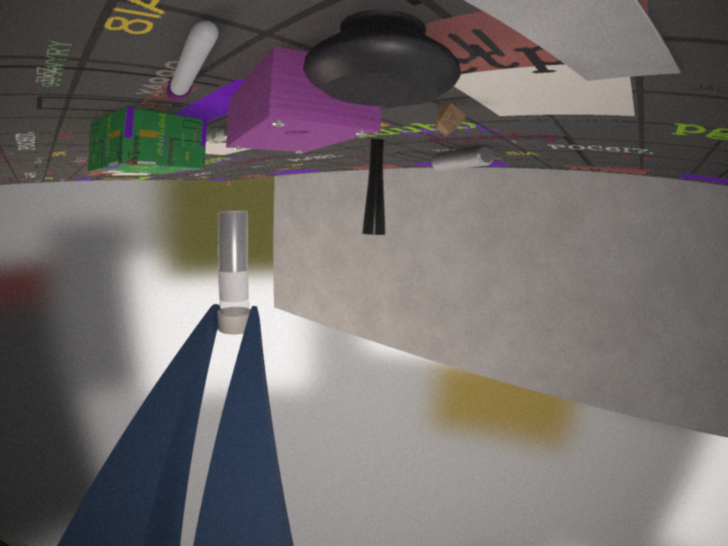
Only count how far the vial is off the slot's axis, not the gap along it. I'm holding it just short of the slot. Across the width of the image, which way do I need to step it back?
To the right.
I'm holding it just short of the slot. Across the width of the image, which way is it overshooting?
To the left.
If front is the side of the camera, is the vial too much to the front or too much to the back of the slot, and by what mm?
Too much to the front, 40.8 mm.
